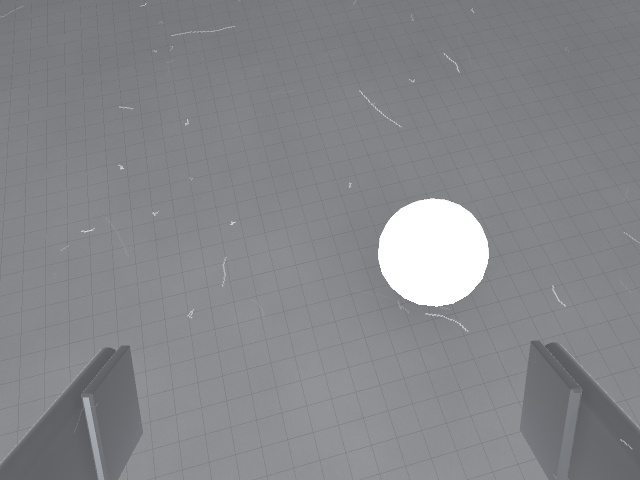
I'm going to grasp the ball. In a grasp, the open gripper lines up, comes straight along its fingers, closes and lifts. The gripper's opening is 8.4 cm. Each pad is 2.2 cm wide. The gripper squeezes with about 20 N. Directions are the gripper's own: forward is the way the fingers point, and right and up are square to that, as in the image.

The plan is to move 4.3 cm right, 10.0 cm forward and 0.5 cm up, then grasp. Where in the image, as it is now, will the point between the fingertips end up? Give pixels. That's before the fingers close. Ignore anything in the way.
[431, 234]

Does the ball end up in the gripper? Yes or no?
Yes
